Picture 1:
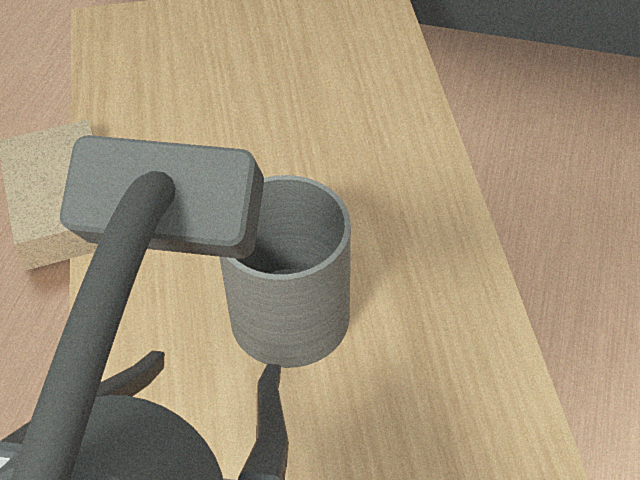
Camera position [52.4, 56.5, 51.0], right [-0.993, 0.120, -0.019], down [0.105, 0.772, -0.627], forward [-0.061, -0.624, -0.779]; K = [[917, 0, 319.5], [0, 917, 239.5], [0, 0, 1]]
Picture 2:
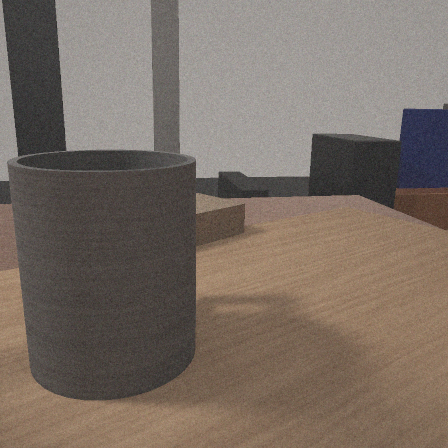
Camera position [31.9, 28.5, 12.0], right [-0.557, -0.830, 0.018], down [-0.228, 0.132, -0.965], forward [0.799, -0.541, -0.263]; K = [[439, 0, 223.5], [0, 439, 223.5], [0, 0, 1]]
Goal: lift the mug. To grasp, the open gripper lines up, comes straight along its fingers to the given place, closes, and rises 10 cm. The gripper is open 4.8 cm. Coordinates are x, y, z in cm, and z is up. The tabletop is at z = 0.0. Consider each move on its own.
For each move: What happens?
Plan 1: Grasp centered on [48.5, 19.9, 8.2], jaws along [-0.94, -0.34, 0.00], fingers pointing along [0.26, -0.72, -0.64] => It's held firmly, and lifts cleanly.
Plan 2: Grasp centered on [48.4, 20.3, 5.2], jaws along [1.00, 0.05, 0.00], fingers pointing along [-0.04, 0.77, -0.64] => A finger hits the mug on the way in.
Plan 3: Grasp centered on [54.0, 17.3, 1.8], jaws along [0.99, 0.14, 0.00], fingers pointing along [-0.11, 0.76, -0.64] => It's held firmly, and lifts cleanly.
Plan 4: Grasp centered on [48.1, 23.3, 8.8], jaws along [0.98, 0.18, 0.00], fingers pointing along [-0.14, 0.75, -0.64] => It's held firmly, and lifts cleanly.
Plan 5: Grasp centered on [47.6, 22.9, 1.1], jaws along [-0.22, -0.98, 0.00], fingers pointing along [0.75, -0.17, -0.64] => A finger catches its edge, and pushes it aside.
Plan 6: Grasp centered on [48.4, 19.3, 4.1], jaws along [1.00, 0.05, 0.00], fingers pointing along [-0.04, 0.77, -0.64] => A finger hits the mug on the way in.
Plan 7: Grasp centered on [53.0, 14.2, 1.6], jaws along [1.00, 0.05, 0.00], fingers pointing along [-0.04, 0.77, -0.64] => The fingers miss it, and close on air.
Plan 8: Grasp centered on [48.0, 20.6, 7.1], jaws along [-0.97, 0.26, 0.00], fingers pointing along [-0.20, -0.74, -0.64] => It's held firmly, and lifts cleanly.
